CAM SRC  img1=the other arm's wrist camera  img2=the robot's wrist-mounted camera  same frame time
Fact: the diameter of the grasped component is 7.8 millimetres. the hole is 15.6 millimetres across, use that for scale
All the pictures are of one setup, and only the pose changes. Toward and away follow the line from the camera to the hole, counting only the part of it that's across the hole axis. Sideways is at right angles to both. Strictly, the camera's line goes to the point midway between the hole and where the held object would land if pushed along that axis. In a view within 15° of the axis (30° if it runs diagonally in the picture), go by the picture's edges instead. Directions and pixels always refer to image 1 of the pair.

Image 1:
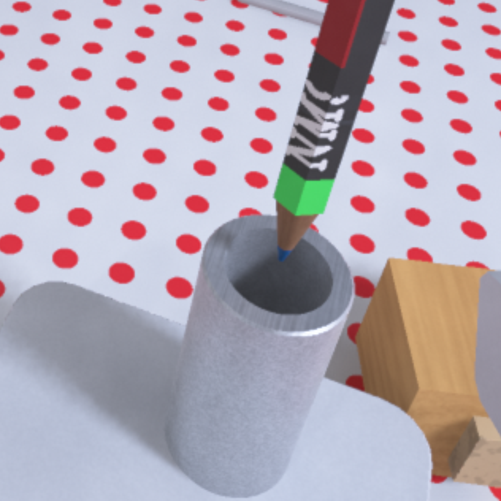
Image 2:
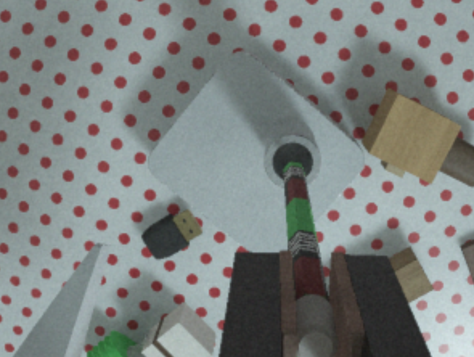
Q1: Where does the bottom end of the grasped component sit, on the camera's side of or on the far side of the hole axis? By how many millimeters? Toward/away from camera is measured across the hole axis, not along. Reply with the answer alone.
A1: 0.0 mm
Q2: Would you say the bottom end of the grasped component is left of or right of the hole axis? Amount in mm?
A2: 0.0 mm
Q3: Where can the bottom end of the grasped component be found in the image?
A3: [281, 259]
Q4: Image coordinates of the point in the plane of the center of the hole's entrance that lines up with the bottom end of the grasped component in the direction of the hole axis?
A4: [278, 269]

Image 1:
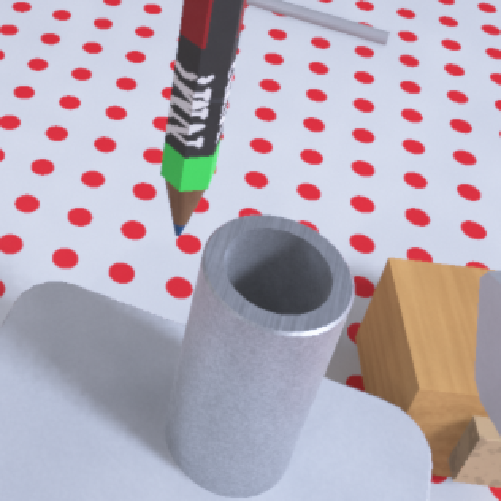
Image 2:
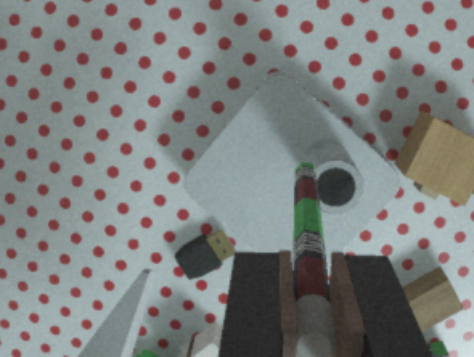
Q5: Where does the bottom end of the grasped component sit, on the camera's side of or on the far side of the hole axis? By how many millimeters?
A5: Far side, 0.3 mm
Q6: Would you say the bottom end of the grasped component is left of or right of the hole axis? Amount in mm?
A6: Left, 15.0 mm
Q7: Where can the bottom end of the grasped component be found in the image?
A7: [177, 234]
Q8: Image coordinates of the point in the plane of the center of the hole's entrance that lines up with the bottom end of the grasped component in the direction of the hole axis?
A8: [177, 238]

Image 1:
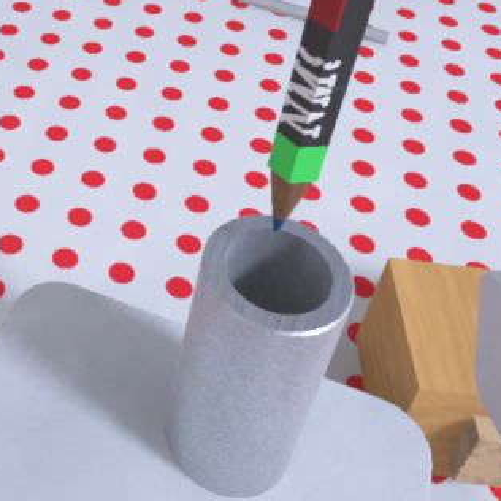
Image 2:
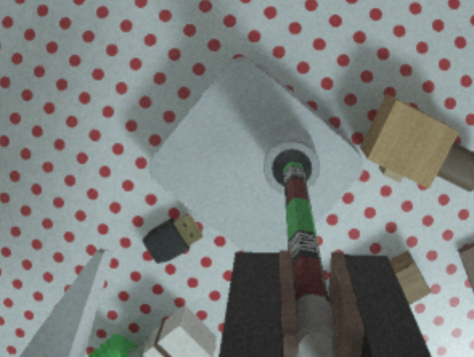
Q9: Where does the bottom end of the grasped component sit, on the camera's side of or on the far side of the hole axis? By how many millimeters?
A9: Far side, 2.5 mm
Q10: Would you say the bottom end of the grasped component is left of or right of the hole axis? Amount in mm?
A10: Left, 1.9 mm
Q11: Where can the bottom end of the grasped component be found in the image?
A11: [275, 229]
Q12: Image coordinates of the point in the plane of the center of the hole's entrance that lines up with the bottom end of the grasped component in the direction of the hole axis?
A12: [268, 253]

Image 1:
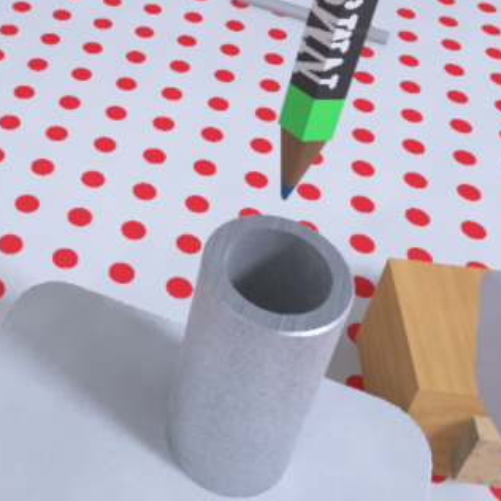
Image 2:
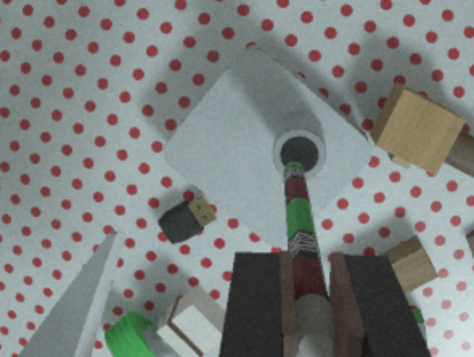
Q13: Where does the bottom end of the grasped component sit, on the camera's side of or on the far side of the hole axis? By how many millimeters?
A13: Camera's side, 1.3 mm
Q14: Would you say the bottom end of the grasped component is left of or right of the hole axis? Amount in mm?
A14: Left, 2.0 mm
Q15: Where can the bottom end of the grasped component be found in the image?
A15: [284, 198]
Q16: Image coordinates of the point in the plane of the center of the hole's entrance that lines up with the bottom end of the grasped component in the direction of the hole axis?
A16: [262, 271]
